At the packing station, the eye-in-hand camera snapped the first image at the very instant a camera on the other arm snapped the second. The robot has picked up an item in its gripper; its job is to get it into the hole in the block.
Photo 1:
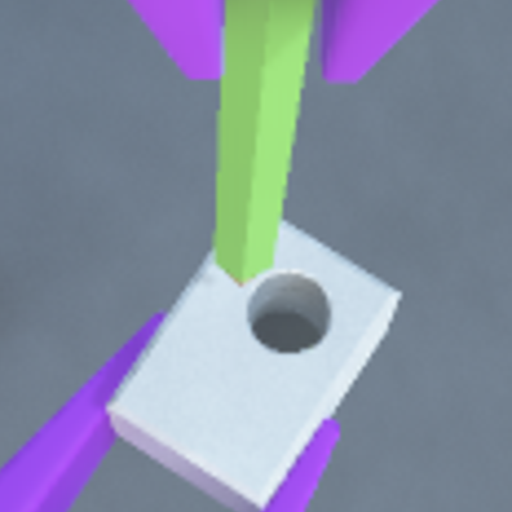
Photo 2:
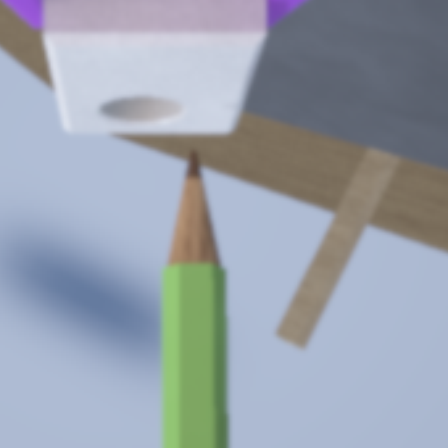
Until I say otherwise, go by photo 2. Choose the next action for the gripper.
Shift the item 7 mm left and 1 mm farther from the camera. Then guide it straight in.
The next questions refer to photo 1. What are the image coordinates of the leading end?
(240, 284)
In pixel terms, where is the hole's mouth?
(288, 312)
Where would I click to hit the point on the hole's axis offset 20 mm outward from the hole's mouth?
(295, 271)
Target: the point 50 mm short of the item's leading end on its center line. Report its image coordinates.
(253, 149)
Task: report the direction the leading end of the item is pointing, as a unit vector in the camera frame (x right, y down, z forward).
[-0.02, 0.22, 0.97]
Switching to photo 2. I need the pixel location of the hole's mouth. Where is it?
(142, 111)
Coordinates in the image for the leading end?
(193, 151)
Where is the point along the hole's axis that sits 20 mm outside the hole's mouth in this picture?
(142, 261)
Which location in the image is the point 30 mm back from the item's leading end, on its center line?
(194, 388)
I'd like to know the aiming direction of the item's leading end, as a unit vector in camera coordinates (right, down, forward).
[0.01, -0.97, 0.23]
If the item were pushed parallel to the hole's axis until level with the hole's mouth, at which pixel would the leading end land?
(192, 107)
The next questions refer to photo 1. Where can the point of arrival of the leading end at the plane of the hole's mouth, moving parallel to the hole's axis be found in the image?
(240, 295)
